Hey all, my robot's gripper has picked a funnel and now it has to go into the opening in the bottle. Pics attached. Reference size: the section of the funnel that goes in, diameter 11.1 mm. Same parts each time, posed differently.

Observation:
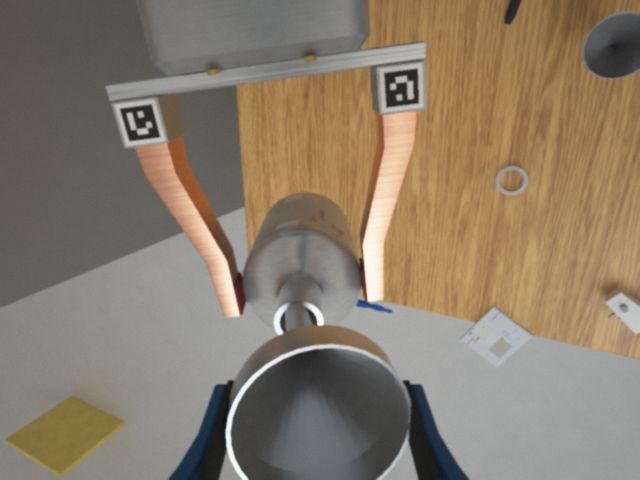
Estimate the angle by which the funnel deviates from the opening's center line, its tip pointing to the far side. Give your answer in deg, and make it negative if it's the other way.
6
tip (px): (296, 314)
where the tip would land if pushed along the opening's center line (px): (296, 312)

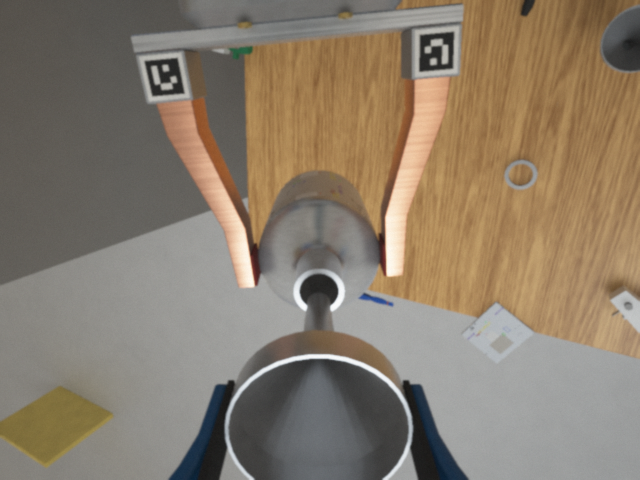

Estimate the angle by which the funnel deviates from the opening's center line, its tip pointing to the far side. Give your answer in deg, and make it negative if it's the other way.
0
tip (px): (318, 302)
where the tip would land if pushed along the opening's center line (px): (318, 302)

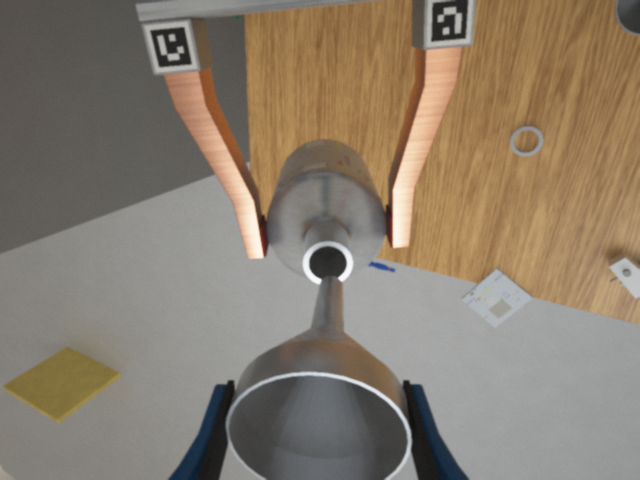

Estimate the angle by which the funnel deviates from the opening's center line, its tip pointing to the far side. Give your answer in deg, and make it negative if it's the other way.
-3
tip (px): (331, 285)
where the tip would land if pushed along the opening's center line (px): (330, 274)

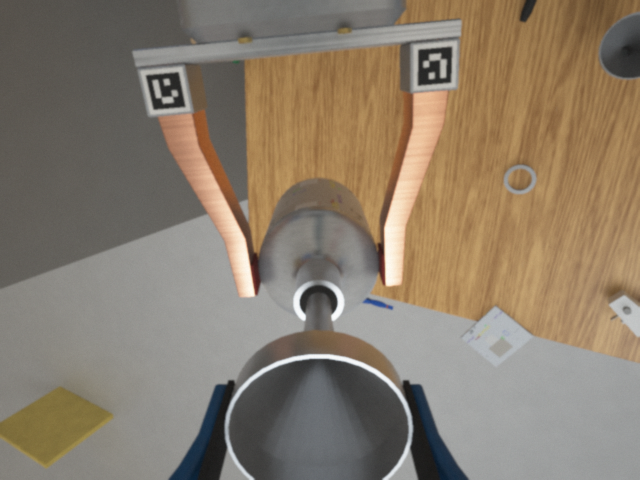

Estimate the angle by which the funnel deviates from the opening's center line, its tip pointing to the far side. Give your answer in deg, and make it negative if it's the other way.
0
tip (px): (318, 302)
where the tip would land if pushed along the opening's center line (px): (318, 302)

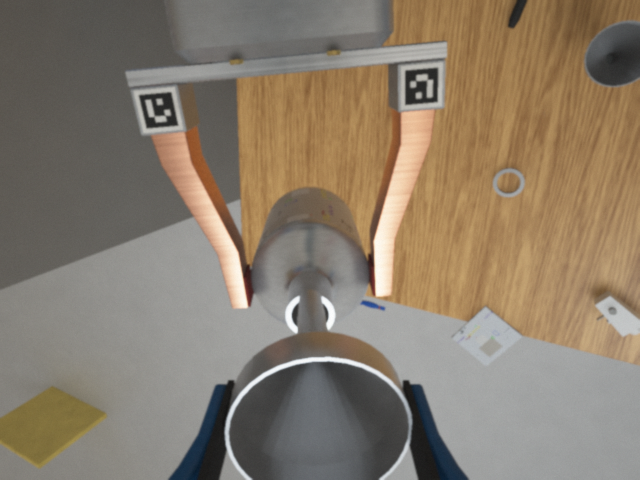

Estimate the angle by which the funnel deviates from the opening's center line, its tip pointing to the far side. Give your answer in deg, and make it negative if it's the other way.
-1
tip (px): (310, 299)
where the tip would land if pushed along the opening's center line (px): (310, 297)
